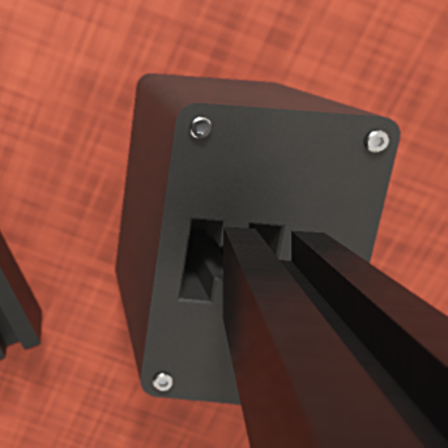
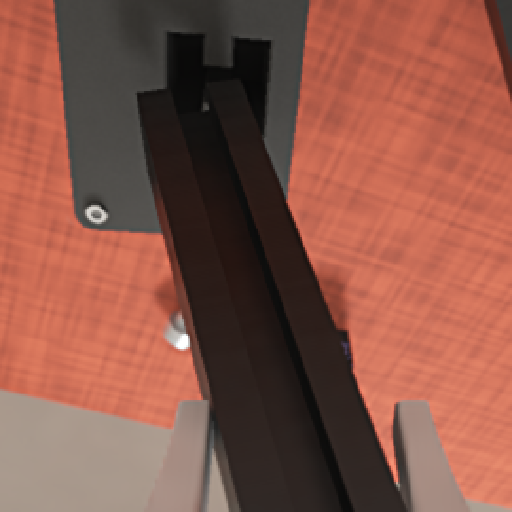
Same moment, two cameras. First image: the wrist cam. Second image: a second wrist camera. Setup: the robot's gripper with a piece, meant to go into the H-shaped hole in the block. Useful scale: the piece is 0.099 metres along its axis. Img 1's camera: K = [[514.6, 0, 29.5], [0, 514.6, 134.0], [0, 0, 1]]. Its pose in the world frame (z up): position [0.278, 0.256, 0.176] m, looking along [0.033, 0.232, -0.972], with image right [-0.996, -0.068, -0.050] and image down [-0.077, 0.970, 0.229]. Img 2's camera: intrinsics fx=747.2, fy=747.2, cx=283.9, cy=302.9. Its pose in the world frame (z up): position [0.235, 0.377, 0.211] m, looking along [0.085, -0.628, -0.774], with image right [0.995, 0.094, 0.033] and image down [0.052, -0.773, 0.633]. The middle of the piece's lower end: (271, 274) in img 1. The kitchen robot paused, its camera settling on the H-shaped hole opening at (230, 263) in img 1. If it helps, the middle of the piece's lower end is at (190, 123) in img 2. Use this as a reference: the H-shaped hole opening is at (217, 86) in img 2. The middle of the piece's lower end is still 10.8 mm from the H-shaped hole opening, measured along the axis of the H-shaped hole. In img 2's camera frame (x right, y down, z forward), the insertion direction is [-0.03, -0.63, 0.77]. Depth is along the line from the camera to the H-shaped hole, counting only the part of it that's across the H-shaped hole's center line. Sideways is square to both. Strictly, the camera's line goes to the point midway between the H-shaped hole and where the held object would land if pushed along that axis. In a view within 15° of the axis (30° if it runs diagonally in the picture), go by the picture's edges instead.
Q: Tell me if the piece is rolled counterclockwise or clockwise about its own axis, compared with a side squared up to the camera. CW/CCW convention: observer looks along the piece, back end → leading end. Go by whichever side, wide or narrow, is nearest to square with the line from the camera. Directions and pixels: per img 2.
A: Clockwise
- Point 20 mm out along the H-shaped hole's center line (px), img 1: (262, 310)
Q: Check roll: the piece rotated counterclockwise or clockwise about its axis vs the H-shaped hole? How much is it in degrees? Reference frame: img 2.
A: Counterclockwise, 5°
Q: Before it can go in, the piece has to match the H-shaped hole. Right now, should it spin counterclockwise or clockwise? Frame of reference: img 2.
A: clockwise
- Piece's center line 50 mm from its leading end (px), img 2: (249, 316)
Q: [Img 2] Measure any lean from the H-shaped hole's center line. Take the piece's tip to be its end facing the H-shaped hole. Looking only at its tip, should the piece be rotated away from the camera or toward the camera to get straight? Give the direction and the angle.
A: Away from the camera, 11°
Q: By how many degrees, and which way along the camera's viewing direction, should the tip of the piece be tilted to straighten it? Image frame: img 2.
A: 11° away from the camera
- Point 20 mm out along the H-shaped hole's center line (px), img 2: (213, 129)
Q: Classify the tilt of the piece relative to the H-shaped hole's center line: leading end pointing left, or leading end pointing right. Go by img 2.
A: Left
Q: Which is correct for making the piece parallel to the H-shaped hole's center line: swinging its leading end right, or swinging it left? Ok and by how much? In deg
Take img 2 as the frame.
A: Right, 16°
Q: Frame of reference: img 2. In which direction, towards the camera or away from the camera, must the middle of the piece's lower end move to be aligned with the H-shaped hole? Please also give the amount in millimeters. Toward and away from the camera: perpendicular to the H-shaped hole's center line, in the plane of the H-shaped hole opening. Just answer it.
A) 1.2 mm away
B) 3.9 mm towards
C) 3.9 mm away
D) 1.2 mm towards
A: B
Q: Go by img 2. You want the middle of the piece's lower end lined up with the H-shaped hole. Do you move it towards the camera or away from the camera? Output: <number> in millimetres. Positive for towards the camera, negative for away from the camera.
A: 3.9
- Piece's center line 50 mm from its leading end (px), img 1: (335, 375)
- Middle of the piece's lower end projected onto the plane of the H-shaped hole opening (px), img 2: (193, 100)
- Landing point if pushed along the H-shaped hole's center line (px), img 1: (253, 252)
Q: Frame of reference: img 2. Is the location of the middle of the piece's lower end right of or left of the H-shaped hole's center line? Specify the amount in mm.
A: Left, 4.6 mm
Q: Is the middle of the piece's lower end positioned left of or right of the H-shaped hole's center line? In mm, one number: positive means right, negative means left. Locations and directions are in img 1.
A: 6.0
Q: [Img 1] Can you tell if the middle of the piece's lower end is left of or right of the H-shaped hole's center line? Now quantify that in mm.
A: Right, 6.0 mm
